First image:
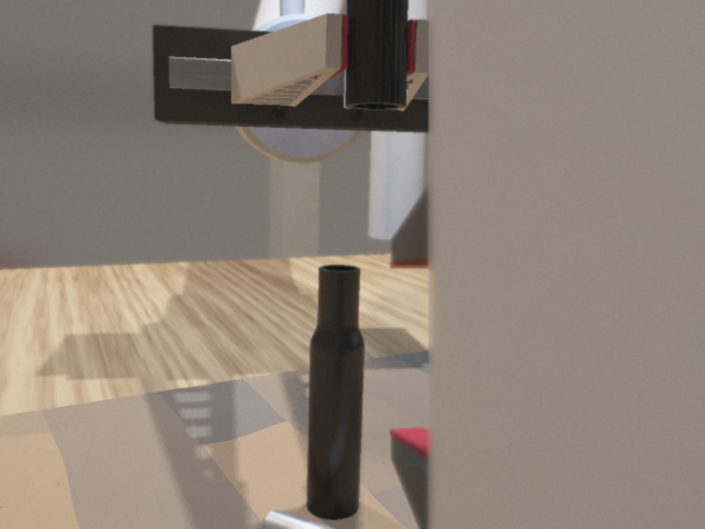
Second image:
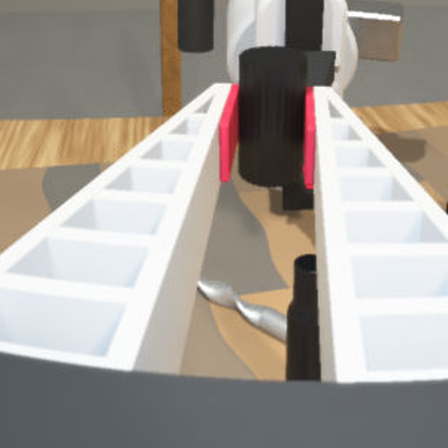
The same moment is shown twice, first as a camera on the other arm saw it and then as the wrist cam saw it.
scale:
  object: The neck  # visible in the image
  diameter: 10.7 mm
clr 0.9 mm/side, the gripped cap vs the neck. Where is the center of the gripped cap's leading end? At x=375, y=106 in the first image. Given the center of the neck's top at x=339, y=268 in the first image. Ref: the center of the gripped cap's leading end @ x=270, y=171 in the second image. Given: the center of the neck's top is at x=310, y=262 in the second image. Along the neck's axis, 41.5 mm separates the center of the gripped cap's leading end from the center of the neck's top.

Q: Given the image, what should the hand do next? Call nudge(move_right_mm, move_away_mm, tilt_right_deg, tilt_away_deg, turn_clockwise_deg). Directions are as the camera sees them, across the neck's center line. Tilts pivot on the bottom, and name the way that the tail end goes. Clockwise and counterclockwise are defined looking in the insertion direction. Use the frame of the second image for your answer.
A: nudge(12.2, 19.4, -1, 3, 0)

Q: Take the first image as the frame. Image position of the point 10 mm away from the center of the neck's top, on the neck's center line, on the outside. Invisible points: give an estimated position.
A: x=340, y=228

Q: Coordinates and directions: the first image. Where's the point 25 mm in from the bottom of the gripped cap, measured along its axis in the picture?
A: x=377, y=11

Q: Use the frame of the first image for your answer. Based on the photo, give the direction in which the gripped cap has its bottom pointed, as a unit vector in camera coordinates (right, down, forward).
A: [-0.01, 0.99, 0.13]

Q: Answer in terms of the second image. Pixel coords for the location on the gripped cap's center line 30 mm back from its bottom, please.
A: x=273, y=62

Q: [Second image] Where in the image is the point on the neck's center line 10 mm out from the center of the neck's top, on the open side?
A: x=312, y=236

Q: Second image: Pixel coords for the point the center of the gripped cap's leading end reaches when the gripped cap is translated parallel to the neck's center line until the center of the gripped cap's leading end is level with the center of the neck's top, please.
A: x=269, y=298

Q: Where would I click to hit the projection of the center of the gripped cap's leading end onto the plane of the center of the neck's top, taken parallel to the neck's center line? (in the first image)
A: x=370, y=255

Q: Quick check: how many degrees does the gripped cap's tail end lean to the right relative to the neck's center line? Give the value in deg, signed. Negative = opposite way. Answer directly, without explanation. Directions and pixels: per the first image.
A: -1
